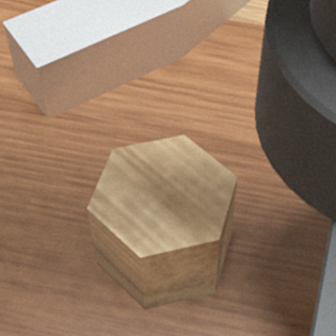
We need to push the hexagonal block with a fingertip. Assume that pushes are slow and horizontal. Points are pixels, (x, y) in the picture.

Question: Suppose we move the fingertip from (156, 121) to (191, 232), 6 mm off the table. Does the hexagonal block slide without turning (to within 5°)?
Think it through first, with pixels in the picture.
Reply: In the picture, it goes mostly down.
The center of mass is at (164, 222). Projected to the push's height, it's at (165, 240).
The push's line passes right of the center of mass.
Pushing down, right of the center of mass, turns it clockwise.
Answer: No.
